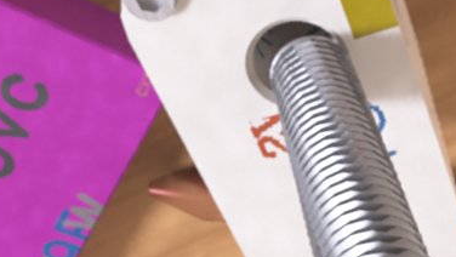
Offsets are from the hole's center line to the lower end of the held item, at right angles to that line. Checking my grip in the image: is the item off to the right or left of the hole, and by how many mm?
Right, 1.7 mm

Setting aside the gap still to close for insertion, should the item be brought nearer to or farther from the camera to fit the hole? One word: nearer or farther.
nearer

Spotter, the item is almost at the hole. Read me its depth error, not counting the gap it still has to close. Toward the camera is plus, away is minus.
-1.1 mm

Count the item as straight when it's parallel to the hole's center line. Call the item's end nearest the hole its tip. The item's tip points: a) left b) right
a

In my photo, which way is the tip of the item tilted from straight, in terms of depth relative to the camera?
Away from the camera

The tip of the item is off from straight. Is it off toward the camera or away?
away
